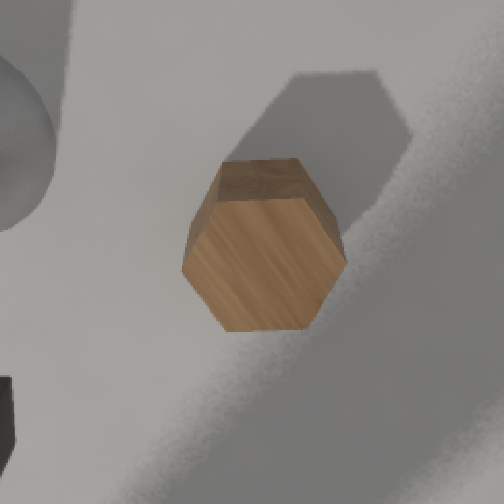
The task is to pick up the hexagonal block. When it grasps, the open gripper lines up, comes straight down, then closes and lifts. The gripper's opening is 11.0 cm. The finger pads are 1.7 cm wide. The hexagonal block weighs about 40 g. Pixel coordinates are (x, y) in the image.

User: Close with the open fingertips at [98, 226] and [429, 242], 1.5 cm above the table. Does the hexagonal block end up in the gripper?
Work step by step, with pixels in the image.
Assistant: Way in: clear.
The fingers overlap it by 2.5 cm from their tips.
Width at the pads: 5.0 cm
Once gripped, the pads press on it head-on.
Weight: about 40 g
Center of mass: [263, 242], 0.1 cm horizontally from the middle of where it's gripped
The pads can hold that.
Answer: Yes
